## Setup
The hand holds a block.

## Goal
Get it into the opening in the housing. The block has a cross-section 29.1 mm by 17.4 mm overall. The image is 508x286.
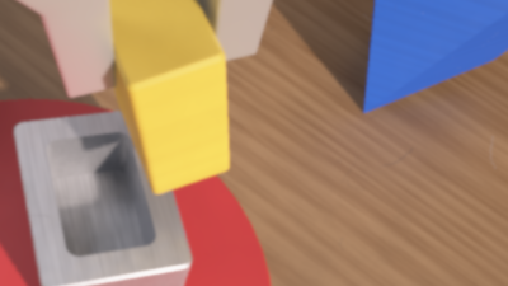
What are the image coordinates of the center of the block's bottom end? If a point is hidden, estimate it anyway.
(171, 134)

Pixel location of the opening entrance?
(99, 190)

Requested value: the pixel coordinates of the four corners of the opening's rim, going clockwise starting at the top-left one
(44, 141), (128, 130), (158, 243), (68, 258)

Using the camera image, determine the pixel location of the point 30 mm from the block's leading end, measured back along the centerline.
(152, 22)

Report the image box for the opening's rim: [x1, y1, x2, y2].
[44, 130, 158, 258]

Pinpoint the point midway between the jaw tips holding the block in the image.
(154, 51)

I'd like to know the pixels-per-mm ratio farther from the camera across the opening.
3.6

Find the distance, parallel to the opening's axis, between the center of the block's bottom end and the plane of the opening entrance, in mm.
12 mm

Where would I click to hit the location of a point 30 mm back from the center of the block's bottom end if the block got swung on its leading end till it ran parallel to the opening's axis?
(192, 23)

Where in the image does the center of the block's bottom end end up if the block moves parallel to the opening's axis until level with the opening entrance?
(165, 167)

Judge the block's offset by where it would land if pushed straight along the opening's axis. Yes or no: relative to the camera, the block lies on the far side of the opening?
Yes

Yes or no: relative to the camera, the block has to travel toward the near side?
Yes

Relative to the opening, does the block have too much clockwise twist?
No.

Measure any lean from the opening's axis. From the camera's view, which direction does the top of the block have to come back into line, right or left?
Right

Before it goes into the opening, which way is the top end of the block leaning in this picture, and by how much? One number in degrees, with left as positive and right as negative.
13.6°

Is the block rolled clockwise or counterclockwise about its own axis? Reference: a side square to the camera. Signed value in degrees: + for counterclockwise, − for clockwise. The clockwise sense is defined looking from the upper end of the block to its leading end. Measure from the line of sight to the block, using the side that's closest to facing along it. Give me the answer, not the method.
10.7

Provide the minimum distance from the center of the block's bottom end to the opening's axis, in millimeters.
17 mm
